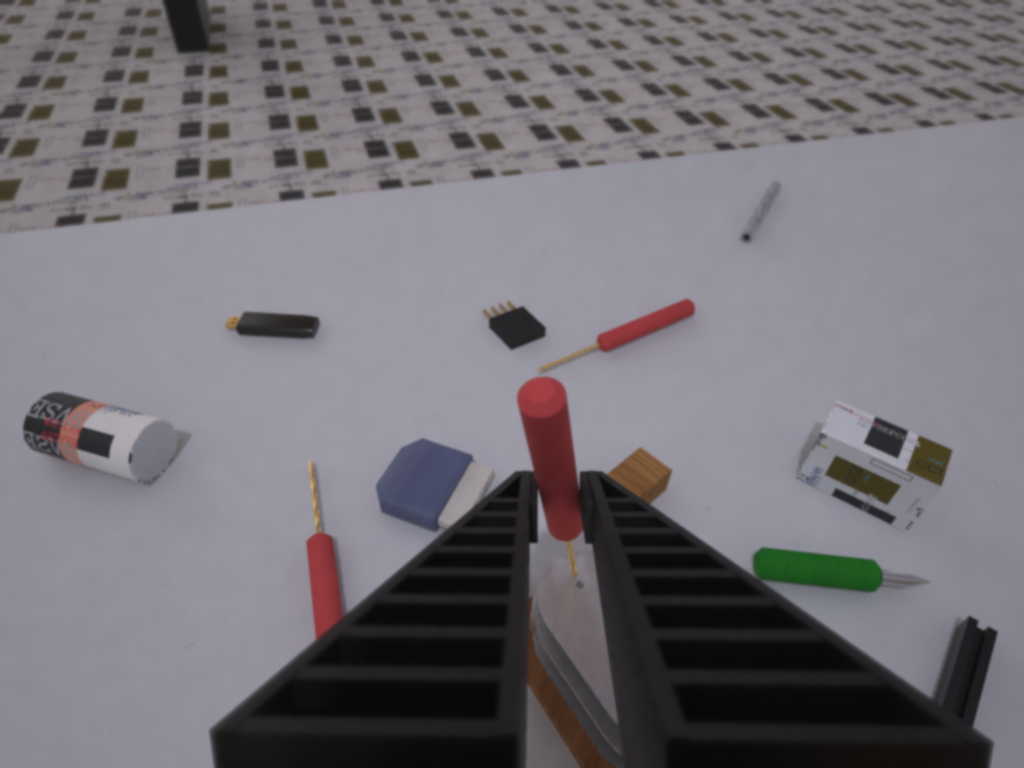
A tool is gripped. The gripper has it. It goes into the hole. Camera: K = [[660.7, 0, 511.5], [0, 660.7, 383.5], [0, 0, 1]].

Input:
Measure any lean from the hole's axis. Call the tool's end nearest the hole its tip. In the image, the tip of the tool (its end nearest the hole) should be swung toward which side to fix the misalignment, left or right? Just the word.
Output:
left

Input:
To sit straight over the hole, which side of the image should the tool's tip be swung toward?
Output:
Left

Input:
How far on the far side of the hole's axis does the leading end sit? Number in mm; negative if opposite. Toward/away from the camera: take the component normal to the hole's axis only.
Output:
2

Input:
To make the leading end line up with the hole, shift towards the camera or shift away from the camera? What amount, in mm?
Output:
towards, 2 mm

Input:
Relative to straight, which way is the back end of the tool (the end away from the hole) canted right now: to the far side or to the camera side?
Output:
Camera side

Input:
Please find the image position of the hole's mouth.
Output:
(580, 584)

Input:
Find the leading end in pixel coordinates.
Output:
(575, 577)

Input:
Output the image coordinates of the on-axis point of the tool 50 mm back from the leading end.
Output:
(562, 509)

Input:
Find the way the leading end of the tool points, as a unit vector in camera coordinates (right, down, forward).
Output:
[0.14, 0.58, 0.80]

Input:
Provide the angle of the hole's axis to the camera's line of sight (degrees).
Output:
30°

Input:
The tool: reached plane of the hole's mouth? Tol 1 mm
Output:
yes

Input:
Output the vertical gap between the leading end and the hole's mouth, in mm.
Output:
0 mm

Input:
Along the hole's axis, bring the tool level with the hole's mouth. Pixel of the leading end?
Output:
(575, 577)

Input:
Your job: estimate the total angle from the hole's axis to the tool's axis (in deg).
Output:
15°
